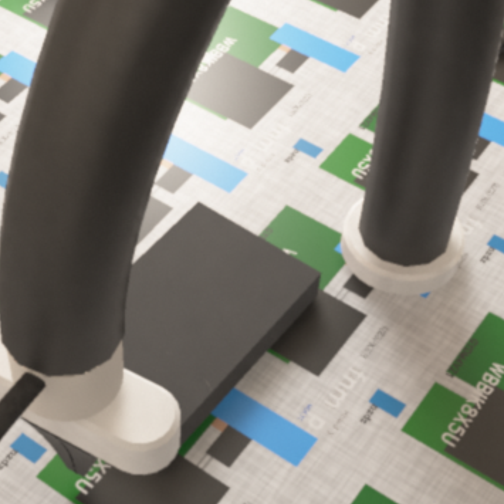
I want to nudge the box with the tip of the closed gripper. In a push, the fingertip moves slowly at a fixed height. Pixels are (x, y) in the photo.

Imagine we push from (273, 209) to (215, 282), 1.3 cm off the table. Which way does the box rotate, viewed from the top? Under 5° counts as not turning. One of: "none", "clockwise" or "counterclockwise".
none
